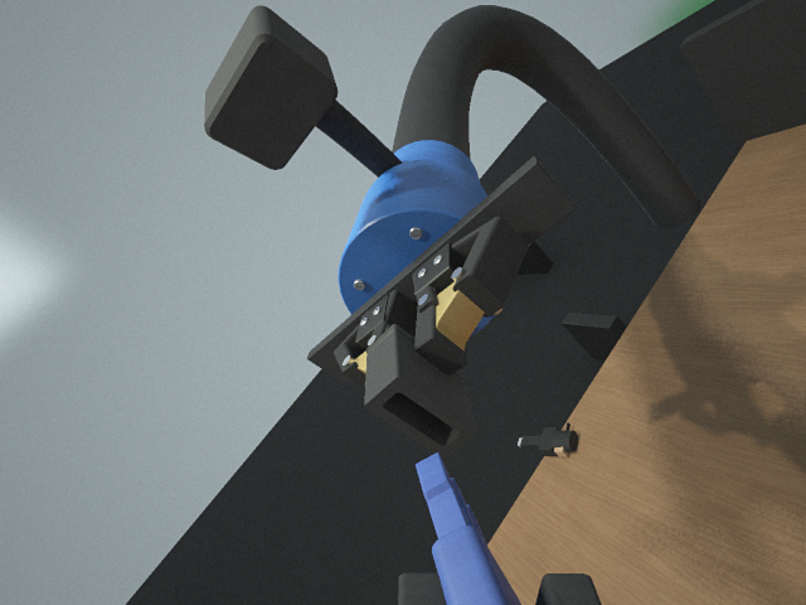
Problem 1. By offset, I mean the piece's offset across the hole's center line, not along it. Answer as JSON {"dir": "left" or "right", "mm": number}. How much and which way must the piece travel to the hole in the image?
{"dir": "left", "mm": 3.3}

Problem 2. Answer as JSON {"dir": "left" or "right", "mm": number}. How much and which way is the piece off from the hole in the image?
{"dir": "right", "mm": 3.3}

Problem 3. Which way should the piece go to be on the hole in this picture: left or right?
left

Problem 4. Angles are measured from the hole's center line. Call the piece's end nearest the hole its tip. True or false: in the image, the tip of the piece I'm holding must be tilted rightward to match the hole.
True

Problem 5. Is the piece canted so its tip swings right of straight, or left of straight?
Left

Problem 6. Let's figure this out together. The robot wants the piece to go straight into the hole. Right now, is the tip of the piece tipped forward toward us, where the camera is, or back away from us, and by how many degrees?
Back away from us, 7 degrees.

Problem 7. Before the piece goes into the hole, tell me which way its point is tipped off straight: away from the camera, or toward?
Away

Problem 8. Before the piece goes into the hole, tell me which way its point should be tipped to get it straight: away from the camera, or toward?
Toward

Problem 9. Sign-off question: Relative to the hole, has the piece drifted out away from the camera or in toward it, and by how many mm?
Out away from the camera, 3.3 mm

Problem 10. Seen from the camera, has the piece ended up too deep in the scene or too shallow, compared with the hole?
Too deep

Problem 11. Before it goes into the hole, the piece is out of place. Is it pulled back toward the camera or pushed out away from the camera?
Pushed out

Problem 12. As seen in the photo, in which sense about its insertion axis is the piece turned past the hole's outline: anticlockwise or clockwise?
clockwise

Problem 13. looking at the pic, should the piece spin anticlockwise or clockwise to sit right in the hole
anticlockwise
